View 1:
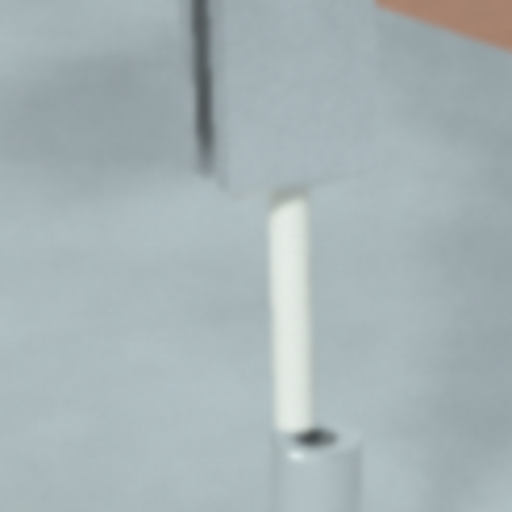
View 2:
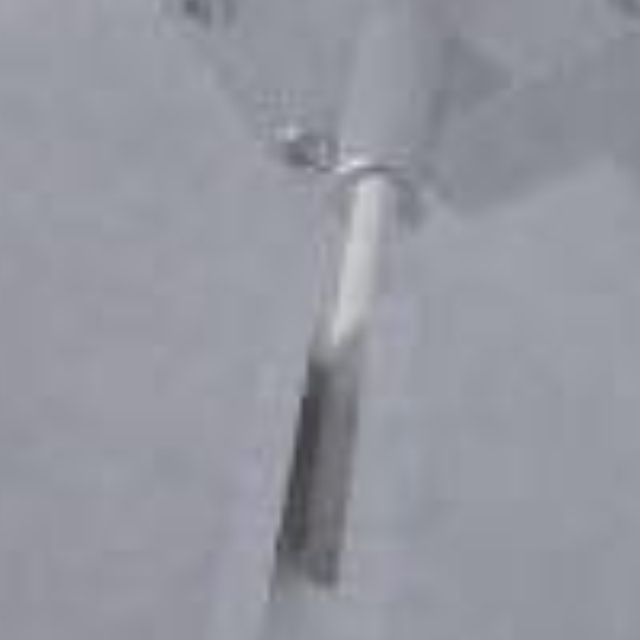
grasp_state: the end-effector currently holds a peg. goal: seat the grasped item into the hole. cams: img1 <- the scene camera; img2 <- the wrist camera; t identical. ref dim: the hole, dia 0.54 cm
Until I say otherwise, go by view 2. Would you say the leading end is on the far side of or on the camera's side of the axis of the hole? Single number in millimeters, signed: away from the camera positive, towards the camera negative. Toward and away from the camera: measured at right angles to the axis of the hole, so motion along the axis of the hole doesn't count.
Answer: -3
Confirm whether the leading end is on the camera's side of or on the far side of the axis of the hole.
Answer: camera's side
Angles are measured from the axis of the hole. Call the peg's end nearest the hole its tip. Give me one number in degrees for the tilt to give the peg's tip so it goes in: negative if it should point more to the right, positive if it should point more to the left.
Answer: -1.6°
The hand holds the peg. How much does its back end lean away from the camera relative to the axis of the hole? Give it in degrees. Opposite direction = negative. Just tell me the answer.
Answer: -2.0
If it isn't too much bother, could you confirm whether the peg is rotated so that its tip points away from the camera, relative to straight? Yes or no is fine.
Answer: Yes
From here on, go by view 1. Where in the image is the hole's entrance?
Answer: (316, 437)
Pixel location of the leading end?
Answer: (295, 424)
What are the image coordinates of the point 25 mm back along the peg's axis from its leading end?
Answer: (289, 216)
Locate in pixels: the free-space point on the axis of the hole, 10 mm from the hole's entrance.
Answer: (318, 357)
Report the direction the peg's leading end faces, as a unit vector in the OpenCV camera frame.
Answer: [0.00, 0.91, 0.41]
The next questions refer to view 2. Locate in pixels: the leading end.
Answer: (377, 193)
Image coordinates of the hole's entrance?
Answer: (377, 203)
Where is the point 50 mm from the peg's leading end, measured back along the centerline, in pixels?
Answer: (330, 545)
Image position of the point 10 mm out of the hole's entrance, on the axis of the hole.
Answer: (367, 260)
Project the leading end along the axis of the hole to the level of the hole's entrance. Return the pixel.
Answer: (379, 182)
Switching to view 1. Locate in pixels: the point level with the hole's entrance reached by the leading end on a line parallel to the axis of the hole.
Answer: (294, 440)
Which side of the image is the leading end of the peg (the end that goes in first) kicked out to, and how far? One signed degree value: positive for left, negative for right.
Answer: -2.4°
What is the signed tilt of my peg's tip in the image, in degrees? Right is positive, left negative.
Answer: 2.4°
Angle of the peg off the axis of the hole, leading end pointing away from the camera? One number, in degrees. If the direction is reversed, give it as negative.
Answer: -1.0
